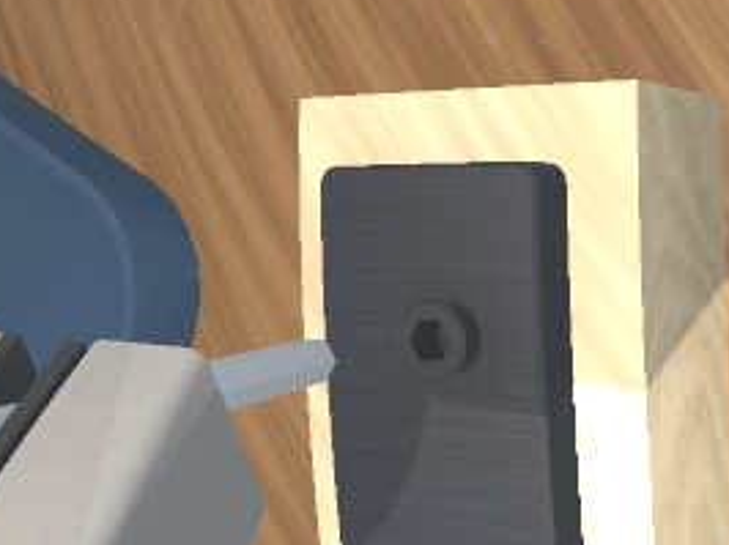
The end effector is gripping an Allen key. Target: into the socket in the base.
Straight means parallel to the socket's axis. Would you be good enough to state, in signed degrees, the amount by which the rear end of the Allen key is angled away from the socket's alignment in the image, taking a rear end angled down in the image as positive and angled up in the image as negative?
+2°

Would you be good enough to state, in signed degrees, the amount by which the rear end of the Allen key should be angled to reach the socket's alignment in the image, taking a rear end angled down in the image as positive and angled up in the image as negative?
-2°

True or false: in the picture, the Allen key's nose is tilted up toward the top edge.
True

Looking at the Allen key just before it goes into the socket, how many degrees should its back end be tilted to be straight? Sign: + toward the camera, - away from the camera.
-10°

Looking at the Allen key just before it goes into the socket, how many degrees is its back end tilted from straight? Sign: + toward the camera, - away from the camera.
+10°
